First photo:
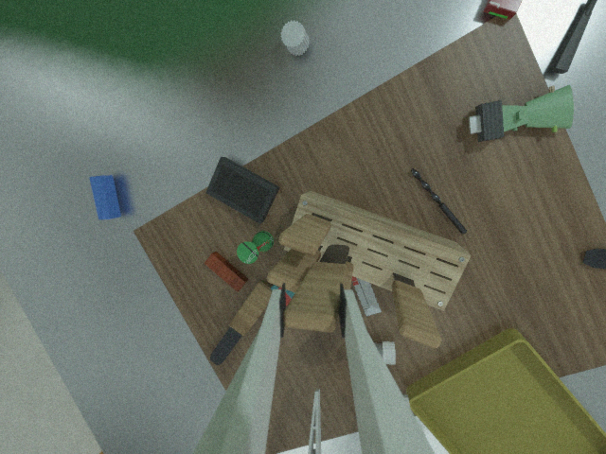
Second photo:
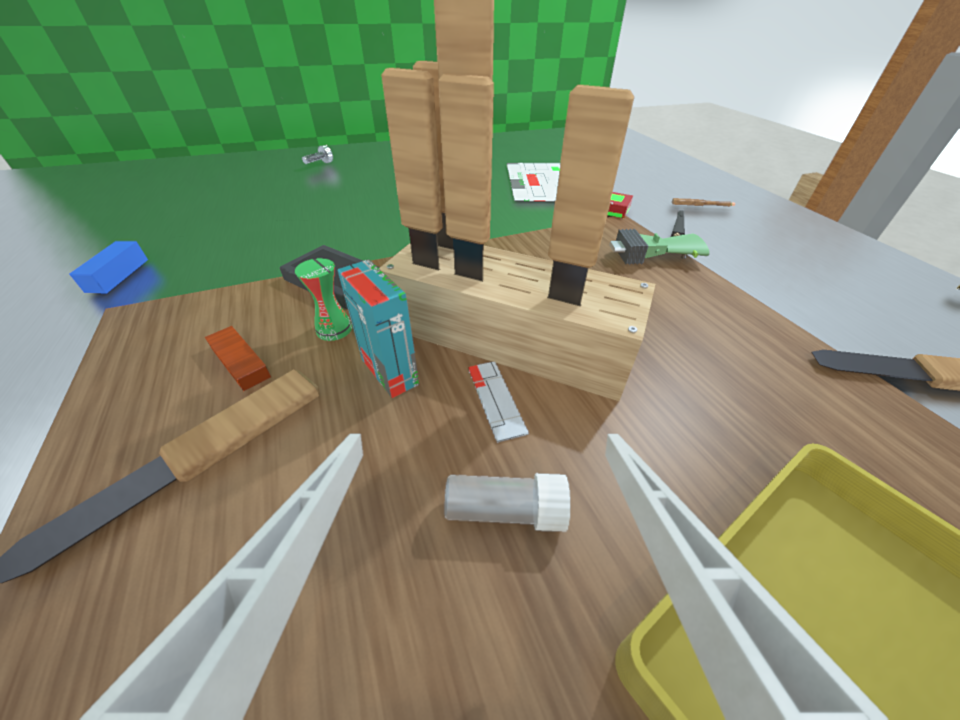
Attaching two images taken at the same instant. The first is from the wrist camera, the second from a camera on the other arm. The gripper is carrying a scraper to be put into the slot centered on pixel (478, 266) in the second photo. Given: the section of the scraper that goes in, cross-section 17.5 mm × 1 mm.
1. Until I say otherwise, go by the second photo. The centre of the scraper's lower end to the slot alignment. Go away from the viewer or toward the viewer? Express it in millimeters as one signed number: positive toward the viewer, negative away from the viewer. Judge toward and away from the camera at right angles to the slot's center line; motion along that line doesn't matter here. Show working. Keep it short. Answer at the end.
The second photo: tip at (469, 242), slot at (478, 266)
The first photo: tip at (339, 245), slot at (347, 241)
Let g be the gap along the axis, d the offset away from the second photo's camera, and s the offset to the right in the second photo
s ≈ -4.9 mm
In the second photo it looks 13.0 mm out along the axis: 0.86 g + 0.51 d + 0.01 s = 13.0
In the first photo it looks 4.6 mm out along the axis: 0.26 g - 0.9 d - 0.35 s = 4.6
Solving: g = 14.6 mm, d = 1.0 mm
Answer: 1.0
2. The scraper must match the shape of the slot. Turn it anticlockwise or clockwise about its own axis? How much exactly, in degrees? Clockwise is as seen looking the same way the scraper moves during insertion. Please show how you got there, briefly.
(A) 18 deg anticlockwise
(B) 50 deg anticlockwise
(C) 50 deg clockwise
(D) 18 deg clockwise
Across its tip, its midline runs from (459, 242) to (479, 243)
Matched to the slot, that would run from (460, 240) to (478, 244)
So it's rolled about 18° anticlockwise
Answer: D
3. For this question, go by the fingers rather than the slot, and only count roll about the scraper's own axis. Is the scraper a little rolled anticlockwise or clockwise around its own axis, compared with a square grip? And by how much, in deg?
1 deg clockwise
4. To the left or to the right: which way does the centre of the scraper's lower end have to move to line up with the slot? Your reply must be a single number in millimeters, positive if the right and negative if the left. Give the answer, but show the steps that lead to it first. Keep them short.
Tip at (469, 242), slot at (478, 266)
Gap along the axis ≈ 14.6 mm
Pushed straight in, it lands at (469, 265)
Its miss has a component of 8.3 px to the left
Scale that way ≈ 1.71 px/mm
Offset = 8.3 / 1.71 = 4.9 mm
Answer: 4.9
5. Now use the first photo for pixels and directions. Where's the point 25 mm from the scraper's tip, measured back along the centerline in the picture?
(336, 253)
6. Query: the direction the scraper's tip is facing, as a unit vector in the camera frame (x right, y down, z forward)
[0.21, -0.19, 0.96]
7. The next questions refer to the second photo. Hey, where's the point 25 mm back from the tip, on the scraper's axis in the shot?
(468, 197)
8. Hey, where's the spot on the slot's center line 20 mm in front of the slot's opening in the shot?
(478, 234)
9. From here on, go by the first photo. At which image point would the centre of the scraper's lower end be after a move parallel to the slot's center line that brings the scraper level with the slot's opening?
(341, 240)
